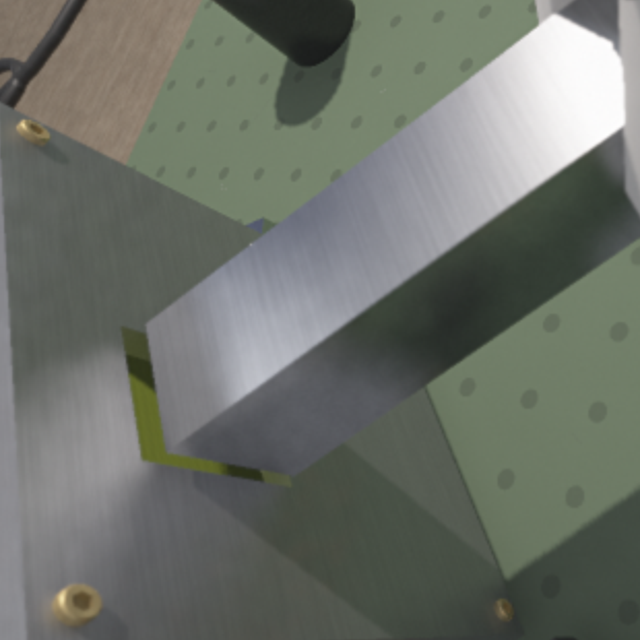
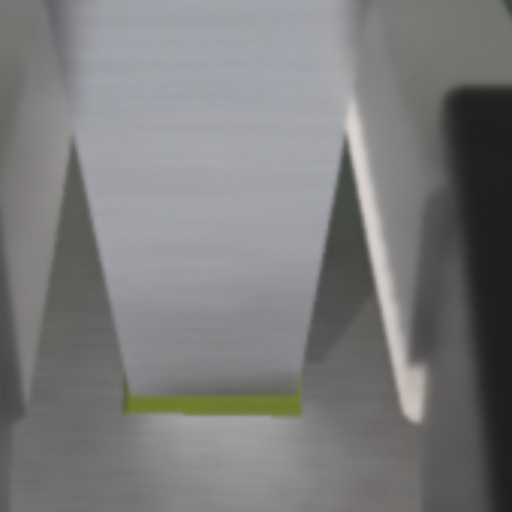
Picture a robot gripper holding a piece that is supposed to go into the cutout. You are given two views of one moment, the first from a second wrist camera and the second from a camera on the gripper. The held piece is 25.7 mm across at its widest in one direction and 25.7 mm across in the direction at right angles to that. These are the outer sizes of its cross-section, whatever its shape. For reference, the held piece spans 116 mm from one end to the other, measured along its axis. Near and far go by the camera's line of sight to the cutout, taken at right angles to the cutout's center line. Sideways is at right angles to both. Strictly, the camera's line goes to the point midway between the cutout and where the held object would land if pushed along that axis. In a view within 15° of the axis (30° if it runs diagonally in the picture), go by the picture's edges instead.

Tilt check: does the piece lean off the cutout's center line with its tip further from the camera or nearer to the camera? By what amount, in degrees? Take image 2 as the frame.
Nearer, 1°

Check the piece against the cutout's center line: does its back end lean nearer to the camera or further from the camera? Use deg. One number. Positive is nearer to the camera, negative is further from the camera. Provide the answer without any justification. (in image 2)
-1

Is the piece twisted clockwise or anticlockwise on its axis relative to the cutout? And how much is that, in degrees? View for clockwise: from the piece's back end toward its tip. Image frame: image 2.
Anticlockwise, 2°

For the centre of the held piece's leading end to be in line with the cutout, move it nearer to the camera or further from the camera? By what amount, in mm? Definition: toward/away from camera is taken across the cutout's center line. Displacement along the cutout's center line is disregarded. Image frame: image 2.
Nearer, 0.9 mm

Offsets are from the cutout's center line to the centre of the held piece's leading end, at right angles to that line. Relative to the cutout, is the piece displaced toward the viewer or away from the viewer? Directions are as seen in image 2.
Away from the viewer

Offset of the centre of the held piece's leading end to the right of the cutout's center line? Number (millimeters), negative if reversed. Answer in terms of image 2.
+0.2
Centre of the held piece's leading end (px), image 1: x=223, y=402
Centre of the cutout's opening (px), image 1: x=209, y=409
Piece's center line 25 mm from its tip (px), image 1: x=329, y=325
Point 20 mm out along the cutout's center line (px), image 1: x=289, y=341
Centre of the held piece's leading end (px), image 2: x=212, y=313
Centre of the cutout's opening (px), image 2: x=213, y=323
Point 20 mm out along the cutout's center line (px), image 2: x=204, y=282
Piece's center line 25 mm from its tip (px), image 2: x=211, y=253
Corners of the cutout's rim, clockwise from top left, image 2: x=132, y=239, x=297, y=240, x=302, y=416, x=121, y=413
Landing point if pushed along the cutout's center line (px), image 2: x=213, y=317
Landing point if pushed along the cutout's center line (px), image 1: x=214, y=410
